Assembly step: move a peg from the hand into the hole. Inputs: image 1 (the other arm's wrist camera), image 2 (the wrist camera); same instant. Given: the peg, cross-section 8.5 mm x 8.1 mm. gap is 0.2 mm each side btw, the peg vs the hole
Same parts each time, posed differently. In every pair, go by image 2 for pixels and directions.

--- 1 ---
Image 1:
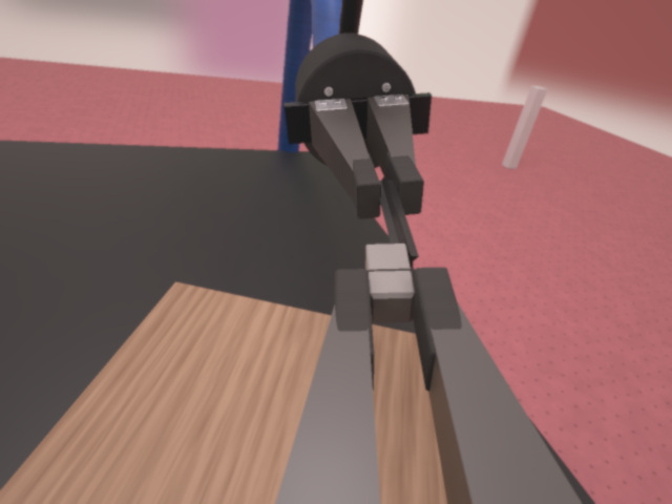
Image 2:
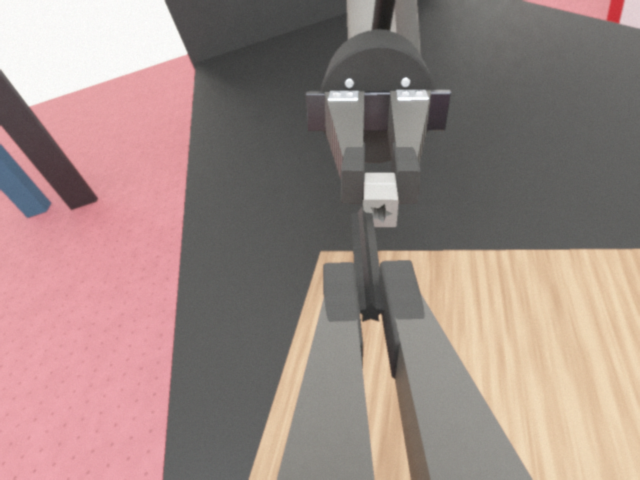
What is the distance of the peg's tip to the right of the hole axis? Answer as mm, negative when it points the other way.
-7.4
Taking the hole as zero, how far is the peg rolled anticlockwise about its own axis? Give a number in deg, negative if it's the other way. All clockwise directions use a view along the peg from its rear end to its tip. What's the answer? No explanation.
19.0

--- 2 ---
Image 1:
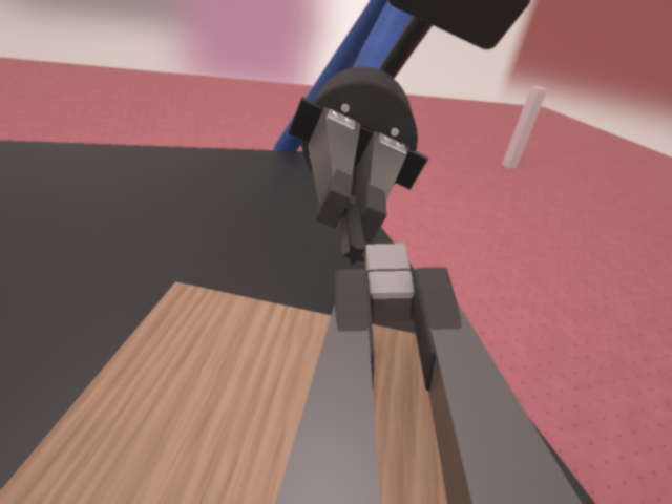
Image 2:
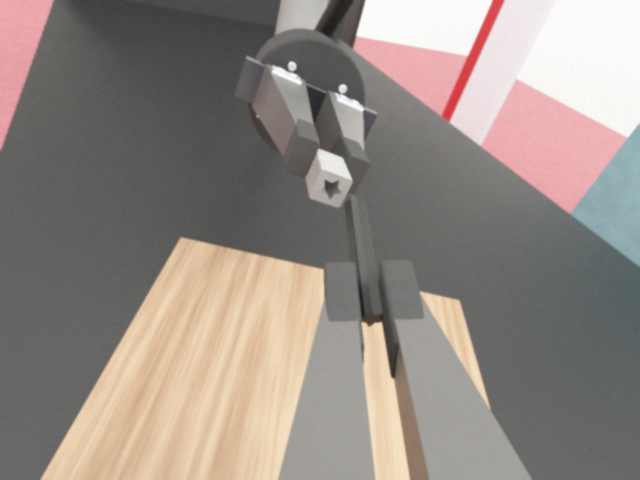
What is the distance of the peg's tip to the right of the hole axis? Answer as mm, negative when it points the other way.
7.4
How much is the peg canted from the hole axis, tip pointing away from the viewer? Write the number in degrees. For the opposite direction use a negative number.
-12.3
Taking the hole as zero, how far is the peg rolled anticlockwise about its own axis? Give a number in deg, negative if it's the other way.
1.9

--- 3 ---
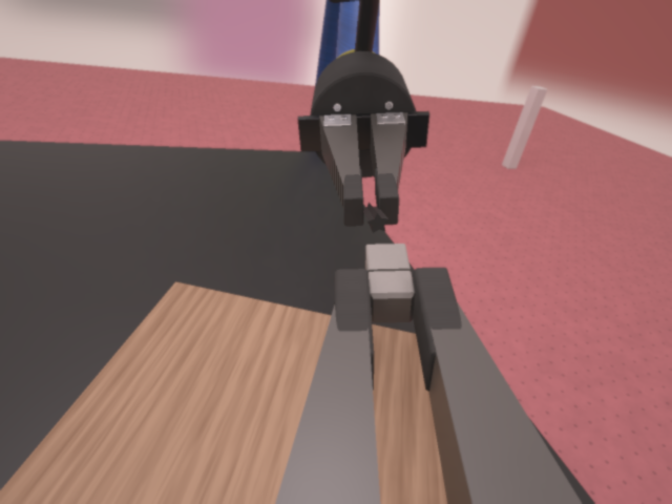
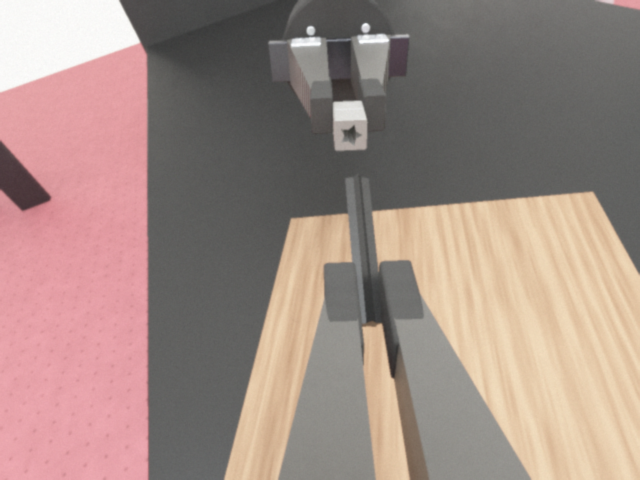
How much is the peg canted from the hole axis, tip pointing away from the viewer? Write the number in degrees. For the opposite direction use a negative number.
-27.1
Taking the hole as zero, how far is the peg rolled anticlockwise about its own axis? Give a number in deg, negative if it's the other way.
12.7

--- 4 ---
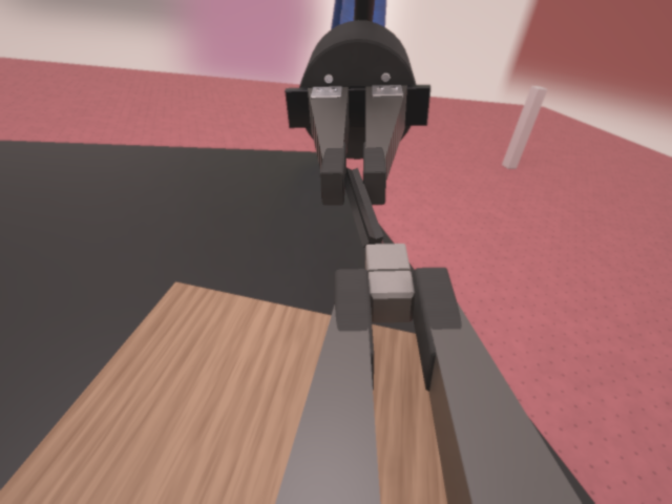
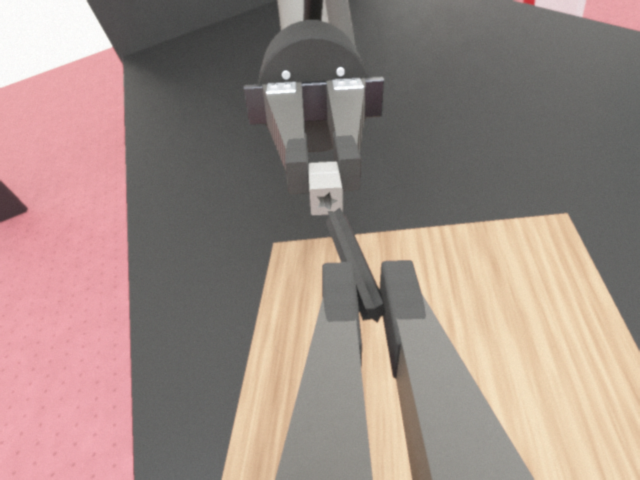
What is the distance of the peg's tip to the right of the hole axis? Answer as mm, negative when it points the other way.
2.8
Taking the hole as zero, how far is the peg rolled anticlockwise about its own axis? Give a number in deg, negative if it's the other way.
-8.5

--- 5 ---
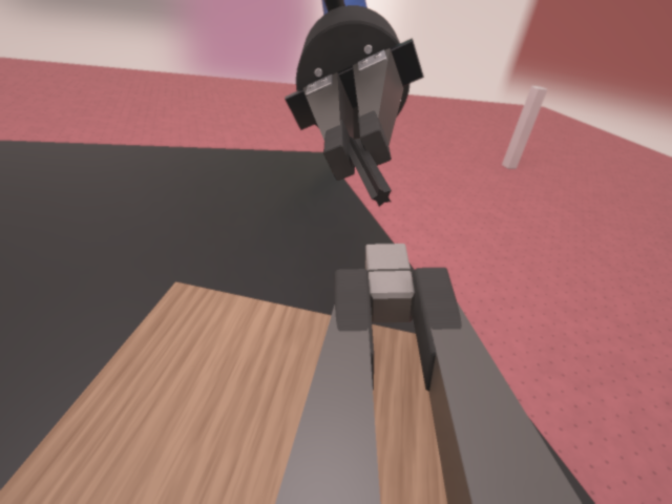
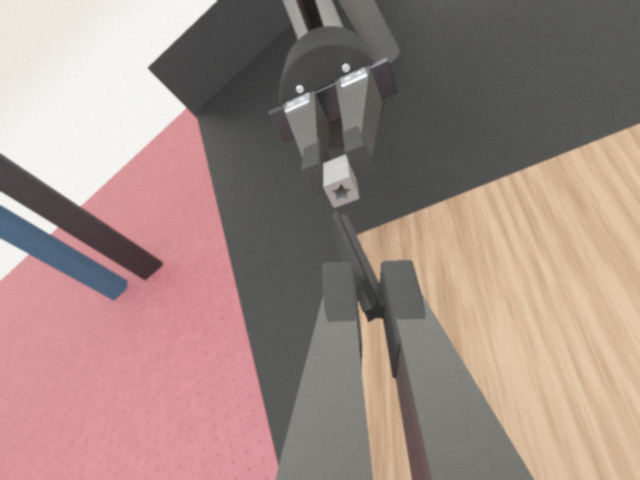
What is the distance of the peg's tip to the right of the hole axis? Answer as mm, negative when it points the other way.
-3.1
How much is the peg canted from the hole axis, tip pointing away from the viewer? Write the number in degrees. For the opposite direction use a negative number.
2.4
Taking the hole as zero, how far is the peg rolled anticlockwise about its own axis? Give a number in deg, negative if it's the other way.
-1.4
